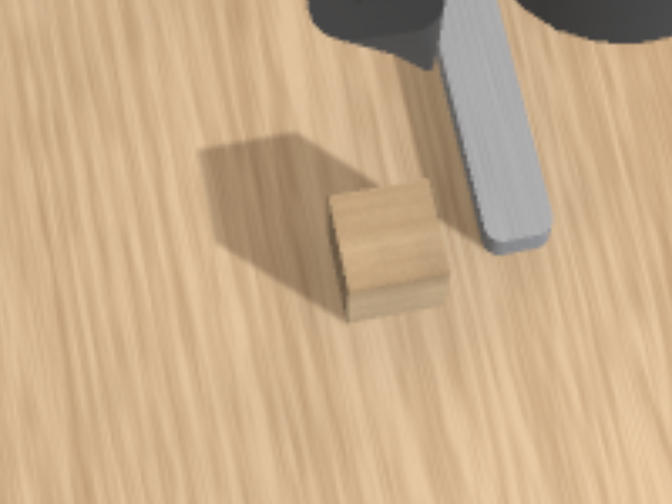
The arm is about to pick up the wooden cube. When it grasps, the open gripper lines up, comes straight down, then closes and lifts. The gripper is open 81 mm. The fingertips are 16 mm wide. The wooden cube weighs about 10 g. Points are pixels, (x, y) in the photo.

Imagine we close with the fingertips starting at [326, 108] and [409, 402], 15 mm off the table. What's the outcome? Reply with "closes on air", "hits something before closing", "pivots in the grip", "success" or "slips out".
success
